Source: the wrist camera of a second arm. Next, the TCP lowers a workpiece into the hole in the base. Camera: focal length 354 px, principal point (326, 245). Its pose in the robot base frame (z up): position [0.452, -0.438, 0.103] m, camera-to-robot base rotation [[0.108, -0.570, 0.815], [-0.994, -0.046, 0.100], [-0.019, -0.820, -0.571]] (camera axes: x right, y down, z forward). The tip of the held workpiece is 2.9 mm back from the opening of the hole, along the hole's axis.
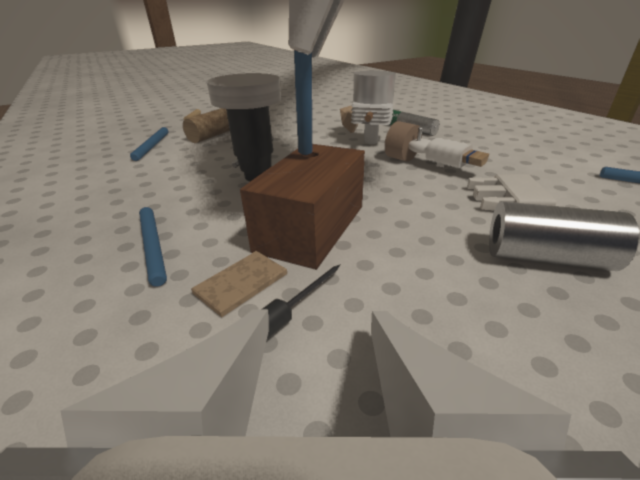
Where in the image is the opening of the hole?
(310, 154)
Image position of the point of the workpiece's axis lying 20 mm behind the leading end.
(304, 115)
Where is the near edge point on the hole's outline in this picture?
(310, 156)
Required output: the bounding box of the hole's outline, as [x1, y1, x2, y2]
[302, 151, 318, 156]
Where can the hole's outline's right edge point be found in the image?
(318, 153)
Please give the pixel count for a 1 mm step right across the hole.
1.9
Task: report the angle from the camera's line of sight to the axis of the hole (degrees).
70
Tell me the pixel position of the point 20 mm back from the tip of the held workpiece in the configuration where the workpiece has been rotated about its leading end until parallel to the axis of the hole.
(303, 112)
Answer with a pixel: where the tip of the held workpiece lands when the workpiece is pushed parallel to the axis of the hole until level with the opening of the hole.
(305, 157)
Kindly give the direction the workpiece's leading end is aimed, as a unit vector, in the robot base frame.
[0.21, 0.06, -0.98]
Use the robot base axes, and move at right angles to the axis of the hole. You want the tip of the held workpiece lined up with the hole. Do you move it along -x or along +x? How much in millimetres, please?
5.7 mm +x
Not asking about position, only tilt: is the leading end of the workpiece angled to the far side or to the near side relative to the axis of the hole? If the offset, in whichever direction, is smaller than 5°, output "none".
Far side
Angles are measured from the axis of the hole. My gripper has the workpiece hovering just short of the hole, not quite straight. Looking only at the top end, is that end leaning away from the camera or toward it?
Toward the camera.
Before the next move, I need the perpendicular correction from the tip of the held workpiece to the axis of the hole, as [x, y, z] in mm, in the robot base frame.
[5.7, -1.8, 0.0]
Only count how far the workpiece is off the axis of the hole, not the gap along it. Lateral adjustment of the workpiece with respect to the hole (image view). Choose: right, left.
Right
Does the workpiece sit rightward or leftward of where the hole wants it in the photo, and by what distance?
Leftward, 2.8 mm
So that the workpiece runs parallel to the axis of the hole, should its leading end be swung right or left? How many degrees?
2° right
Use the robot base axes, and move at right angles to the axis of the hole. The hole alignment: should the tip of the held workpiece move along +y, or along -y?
-y
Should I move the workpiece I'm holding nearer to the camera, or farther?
I should move it farther.
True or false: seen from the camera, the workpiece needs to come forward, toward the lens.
False
